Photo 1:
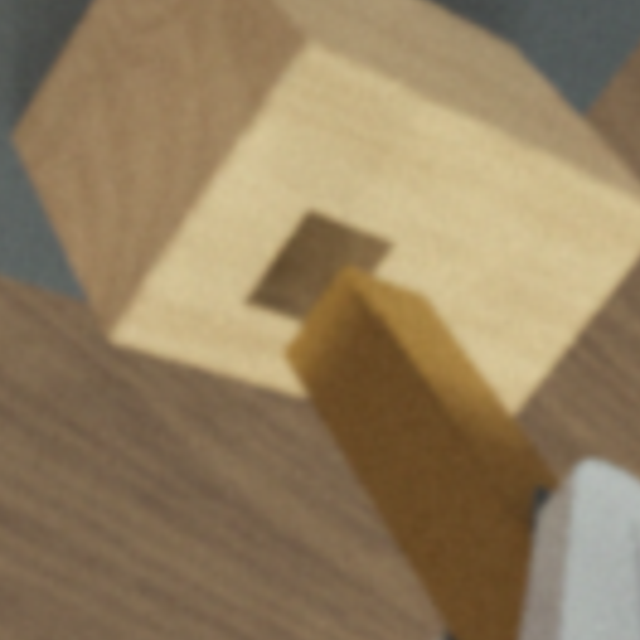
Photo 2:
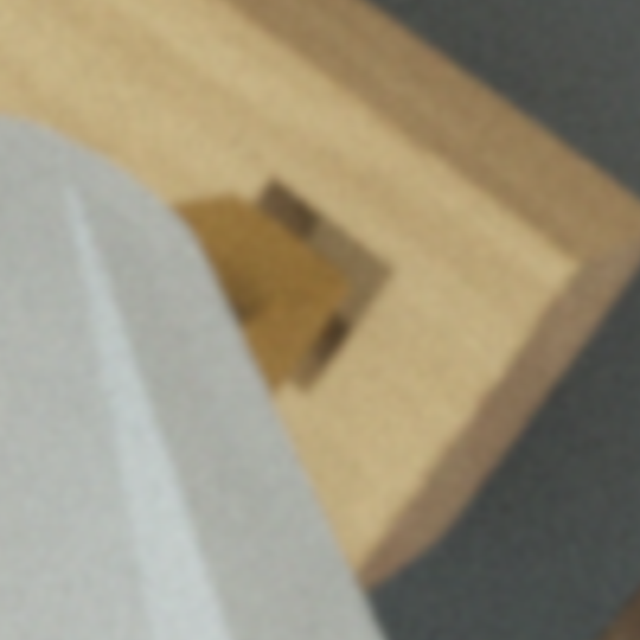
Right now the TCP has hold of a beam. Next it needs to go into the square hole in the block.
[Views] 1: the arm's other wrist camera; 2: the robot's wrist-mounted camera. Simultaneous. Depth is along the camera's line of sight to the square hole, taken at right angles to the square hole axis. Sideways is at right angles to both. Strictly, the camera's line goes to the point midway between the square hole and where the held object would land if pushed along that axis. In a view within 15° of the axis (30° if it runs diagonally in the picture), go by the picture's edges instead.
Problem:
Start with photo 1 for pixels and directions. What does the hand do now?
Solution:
It's lined up and straight, so slide it straight in.
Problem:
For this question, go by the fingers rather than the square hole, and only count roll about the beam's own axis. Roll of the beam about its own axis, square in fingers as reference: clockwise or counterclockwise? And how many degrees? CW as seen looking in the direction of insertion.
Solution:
0°
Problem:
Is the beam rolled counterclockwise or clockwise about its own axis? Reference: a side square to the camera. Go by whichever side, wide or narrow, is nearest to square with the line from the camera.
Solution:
counterclockwise
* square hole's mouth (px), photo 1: [320, 273]
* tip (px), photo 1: [355, 326]
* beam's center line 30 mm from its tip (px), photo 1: [517, 570]
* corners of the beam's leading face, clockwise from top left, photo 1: [344, 264], [430, 296], [365, 383], [279, 356]
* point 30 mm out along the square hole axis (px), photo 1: [470, 499]
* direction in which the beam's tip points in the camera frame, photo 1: [-0.44, -0.65, 0.62]
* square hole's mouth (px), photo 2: [290, 285]
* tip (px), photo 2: [249, 298]
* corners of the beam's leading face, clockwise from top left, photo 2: [231, 187], [354, 282], [266, 408], [147, 313]
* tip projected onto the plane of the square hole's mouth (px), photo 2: [290, 285]
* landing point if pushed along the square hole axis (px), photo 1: [320, 273]
